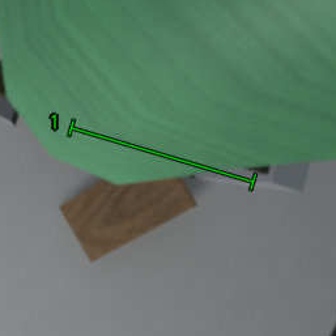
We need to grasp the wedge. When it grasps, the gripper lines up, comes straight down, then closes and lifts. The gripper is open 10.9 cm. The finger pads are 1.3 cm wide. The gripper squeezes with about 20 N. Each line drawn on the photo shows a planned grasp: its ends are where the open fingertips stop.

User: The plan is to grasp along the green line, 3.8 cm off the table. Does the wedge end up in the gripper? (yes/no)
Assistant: no
